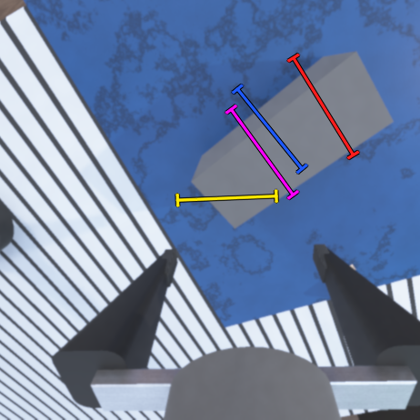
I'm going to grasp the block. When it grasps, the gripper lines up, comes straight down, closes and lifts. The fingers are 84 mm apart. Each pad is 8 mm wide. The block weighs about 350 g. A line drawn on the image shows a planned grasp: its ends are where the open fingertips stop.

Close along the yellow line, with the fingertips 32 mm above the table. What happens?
A finger catches its edge, and pushes it aside.
